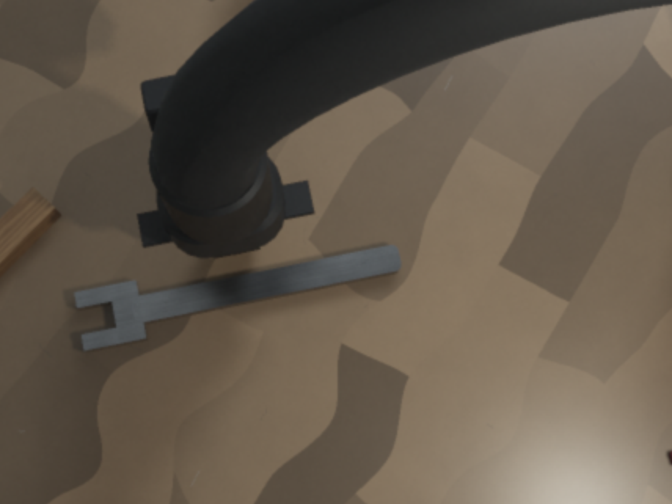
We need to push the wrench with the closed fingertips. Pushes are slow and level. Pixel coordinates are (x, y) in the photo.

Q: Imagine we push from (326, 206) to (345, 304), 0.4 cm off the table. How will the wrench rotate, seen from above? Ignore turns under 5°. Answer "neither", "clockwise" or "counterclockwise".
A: clockwise
